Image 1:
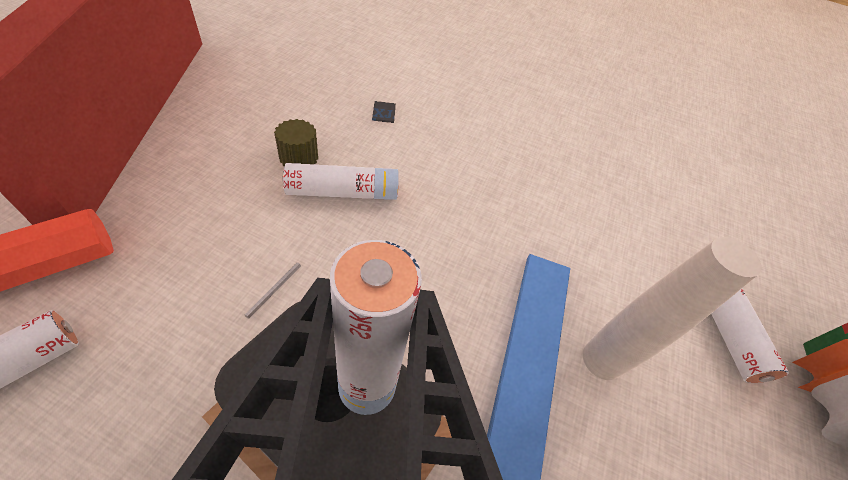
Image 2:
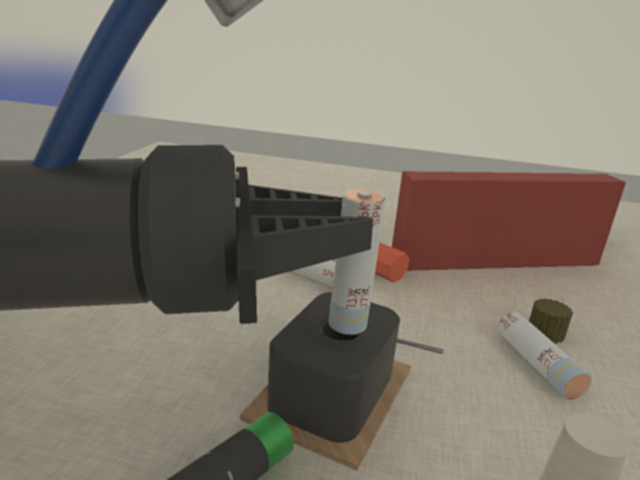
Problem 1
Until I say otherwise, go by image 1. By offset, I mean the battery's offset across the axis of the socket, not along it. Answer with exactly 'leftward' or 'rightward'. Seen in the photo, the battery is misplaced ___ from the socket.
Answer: rightward
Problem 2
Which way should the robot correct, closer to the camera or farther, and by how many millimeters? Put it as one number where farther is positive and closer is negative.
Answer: +3 mm
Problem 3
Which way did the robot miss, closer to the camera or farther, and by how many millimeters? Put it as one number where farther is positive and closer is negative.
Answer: -3 mm
